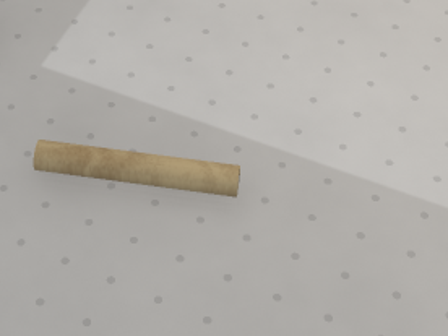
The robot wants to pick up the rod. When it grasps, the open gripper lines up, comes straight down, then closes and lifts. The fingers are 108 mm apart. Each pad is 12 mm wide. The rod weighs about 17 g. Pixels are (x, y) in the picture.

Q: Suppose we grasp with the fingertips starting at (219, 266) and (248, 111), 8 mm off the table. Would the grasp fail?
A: No.
